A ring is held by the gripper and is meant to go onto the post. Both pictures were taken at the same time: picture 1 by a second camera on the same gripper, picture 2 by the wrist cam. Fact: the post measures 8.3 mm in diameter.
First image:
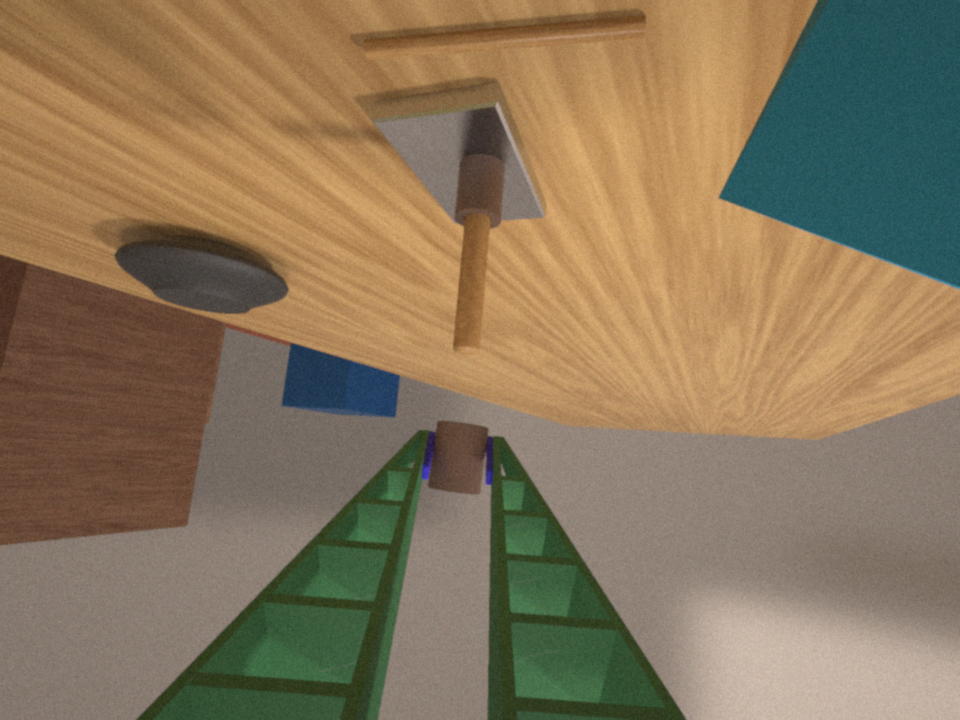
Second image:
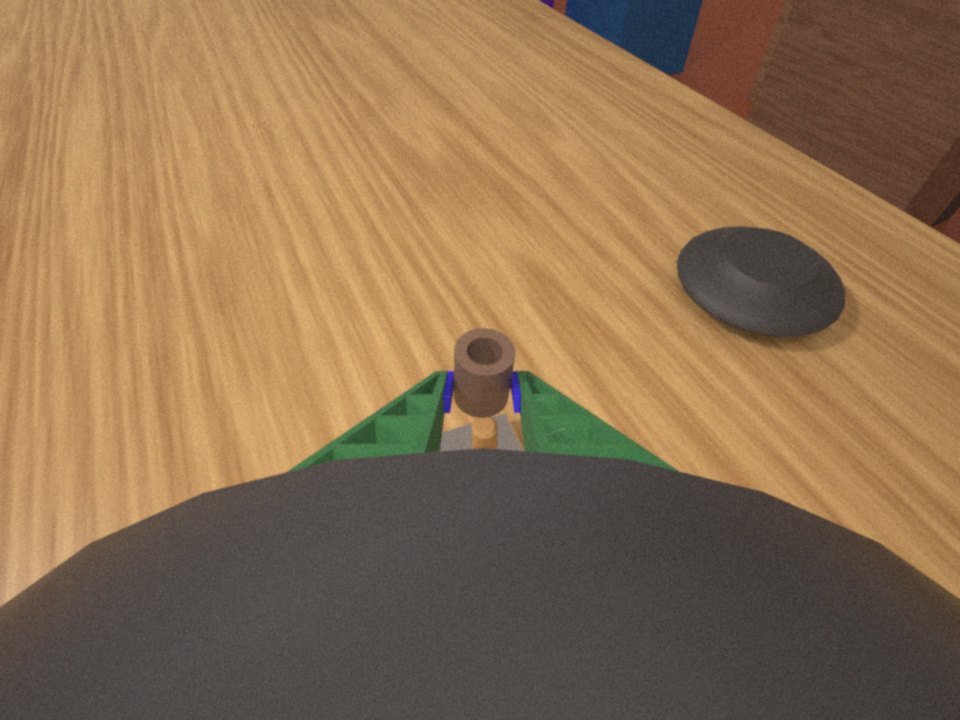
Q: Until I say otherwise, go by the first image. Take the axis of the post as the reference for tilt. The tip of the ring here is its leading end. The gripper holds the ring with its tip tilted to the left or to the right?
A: The tip is tilted to the right.
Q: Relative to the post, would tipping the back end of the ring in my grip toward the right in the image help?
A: Yes
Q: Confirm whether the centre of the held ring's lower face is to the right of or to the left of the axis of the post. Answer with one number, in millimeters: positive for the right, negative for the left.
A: +1.0
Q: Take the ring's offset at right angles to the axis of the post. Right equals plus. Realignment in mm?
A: -1.0 mm
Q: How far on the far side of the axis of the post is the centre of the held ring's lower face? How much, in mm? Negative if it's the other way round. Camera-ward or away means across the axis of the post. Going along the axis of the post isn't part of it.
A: -4.0
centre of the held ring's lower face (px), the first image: (463, 424)
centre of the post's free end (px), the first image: (465, 353)
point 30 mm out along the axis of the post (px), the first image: (457, 452)
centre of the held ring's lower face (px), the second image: (481, 395)
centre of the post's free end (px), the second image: (484, 425)
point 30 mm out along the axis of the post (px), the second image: (485, 365)
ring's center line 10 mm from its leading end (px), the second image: (482, 372)
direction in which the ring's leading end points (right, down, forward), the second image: [-0.05, 0.63, 0.77]
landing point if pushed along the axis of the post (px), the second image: (481, 436)
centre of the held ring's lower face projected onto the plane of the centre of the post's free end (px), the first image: (469, 350)
